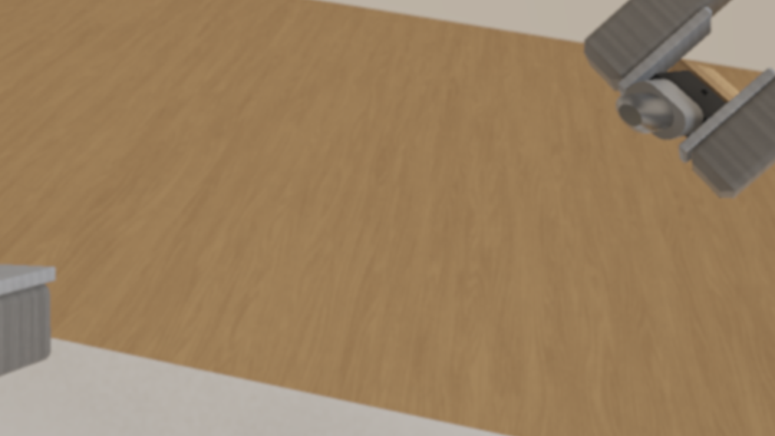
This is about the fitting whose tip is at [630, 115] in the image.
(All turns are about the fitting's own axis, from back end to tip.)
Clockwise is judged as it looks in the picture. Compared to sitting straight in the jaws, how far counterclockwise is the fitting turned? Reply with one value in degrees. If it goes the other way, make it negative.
3

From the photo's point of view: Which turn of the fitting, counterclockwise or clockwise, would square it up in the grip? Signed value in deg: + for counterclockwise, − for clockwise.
-3
